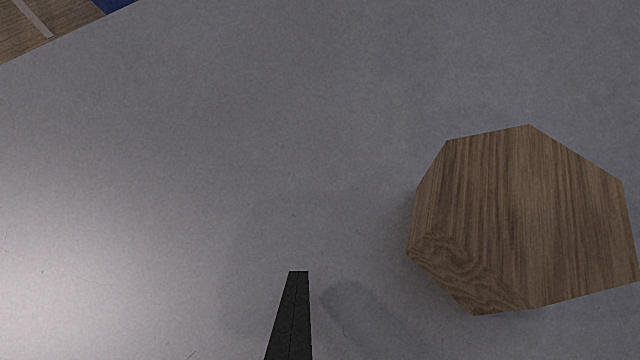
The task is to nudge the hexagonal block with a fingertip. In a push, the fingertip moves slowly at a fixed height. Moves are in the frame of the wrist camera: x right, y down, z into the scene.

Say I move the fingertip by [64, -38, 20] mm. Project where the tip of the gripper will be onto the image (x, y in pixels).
[433, 190]

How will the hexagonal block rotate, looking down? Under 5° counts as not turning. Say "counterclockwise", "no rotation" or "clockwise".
clockwise

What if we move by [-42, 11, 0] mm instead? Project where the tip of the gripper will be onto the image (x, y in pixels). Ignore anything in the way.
[201, 306]

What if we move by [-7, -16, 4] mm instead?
[283, 241]

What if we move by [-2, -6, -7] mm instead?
[292, 272]
